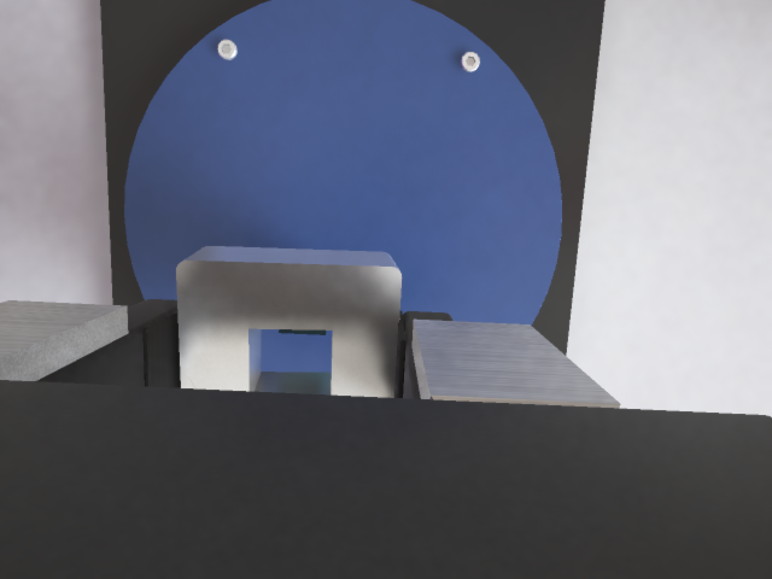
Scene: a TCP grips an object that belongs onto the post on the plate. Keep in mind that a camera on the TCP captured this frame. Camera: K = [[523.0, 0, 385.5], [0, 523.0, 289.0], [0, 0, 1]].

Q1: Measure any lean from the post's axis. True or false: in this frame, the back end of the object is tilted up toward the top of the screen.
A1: False
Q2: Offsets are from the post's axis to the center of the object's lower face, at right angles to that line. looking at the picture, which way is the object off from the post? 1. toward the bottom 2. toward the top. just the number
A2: 1
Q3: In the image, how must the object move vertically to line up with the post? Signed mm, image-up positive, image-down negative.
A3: +6.0 mm
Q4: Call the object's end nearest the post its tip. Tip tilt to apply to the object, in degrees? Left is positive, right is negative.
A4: -6°
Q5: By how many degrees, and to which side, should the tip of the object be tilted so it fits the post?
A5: 6° to the right
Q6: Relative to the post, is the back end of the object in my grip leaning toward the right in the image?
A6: Yes
